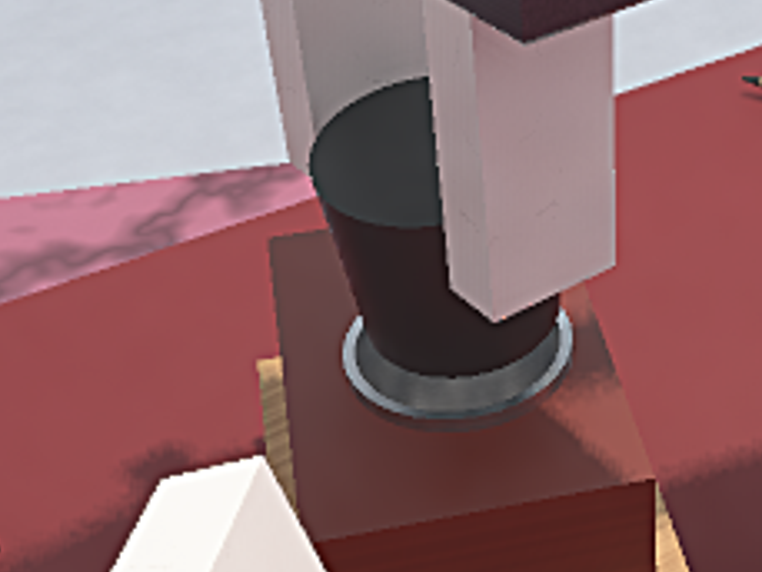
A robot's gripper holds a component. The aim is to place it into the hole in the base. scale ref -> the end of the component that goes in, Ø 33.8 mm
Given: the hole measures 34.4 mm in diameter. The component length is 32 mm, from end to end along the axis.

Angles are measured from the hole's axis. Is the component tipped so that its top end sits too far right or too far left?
left
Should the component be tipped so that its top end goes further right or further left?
right
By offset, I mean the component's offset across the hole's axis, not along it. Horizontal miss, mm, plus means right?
1.6 mm
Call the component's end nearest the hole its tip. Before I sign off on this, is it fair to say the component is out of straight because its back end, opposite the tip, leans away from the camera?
No
